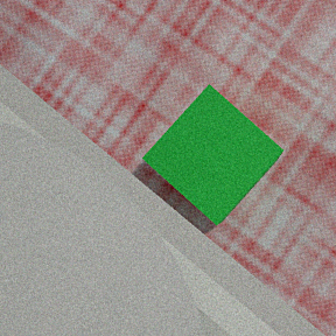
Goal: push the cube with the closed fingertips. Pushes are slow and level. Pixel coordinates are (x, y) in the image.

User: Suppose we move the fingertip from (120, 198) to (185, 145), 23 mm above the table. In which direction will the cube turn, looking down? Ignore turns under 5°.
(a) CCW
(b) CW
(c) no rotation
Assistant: b
